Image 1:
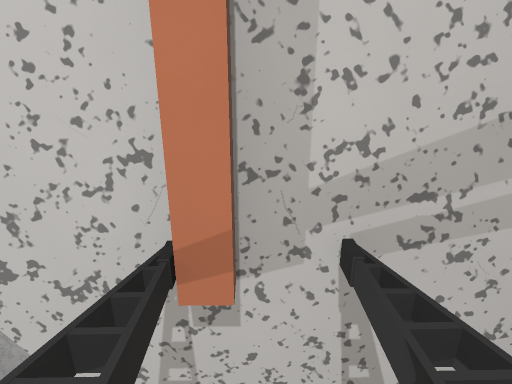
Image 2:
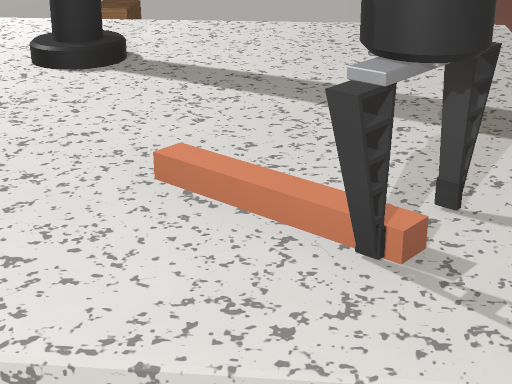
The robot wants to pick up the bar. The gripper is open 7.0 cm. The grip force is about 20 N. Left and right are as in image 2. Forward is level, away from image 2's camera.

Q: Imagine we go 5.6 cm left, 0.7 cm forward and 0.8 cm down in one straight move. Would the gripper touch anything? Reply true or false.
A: true
